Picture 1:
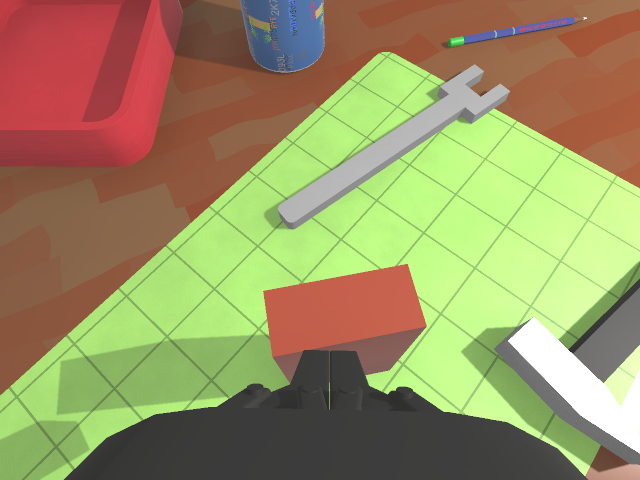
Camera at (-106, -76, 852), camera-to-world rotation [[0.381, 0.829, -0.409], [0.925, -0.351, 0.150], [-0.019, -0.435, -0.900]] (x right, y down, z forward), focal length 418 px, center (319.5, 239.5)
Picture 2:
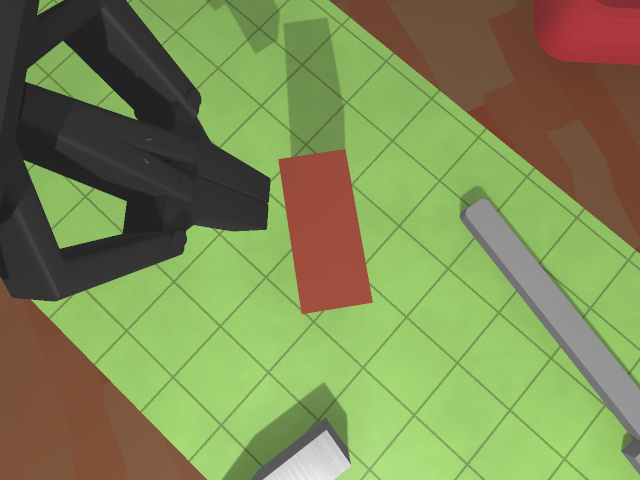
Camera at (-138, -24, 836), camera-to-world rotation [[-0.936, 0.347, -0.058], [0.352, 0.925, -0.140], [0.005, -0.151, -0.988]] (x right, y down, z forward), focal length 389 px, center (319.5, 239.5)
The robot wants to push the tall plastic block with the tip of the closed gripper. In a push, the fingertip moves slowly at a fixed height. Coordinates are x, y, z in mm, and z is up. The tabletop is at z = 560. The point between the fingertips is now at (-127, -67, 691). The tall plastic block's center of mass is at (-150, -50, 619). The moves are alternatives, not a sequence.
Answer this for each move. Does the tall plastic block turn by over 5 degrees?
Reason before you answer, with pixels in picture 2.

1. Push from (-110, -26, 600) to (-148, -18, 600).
Center of mass: (322, 247)
Path: (272, 314) to (337, 303)
Looking along the push, its line passes 32 mm right of the center of mass.
Pushing on the right turns it counterclockwise.
Answer: Yes

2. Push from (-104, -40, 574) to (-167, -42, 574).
Center of mass: (322, 247)
Path: (261, 295) to (348, 259)
Looking along the push, its line passes 9 mm right of the center of mass.
Pushing on the right turns it counterclockwise.
Answer: Yes
